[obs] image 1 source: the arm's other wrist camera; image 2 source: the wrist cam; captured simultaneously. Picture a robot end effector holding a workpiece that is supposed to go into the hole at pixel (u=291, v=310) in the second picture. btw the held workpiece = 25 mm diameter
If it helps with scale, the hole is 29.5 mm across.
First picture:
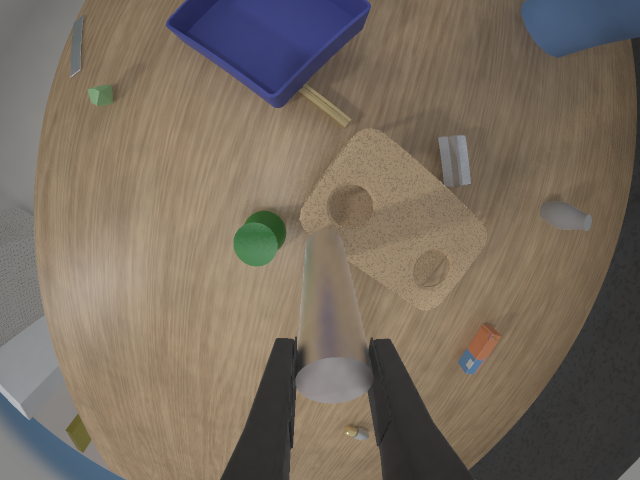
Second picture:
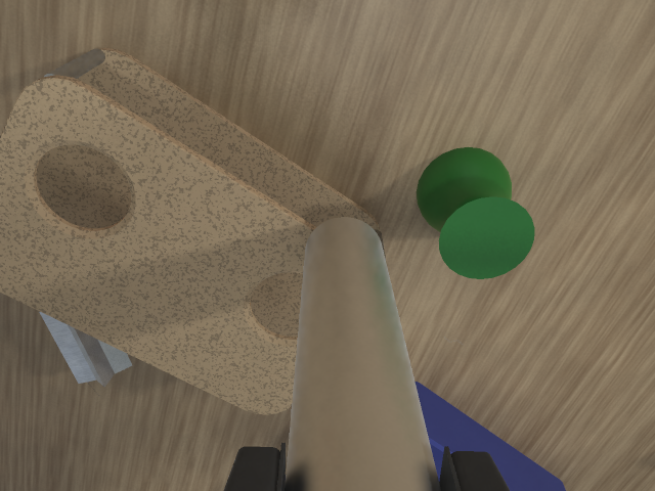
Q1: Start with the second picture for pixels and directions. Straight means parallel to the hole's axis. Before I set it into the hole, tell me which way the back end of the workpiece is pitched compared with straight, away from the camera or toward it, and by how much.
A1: Toward the camera by 8°

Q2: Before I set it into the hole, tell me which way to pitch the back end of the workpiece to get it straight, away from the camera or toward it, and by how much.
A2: Away from the camera by 8°

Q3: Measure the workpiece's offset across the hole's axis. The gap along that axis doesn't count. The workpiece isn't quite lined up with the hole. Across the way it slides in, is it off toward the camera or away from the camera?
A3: toward

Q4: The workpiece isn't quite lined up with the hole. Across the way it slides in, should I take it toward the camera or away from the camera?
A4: away

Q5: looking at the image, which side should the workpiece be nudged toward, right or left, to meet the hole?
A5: left

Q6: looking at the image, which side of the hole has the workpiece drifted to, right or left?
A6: right

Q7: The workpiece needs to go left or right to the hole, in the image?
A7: Left
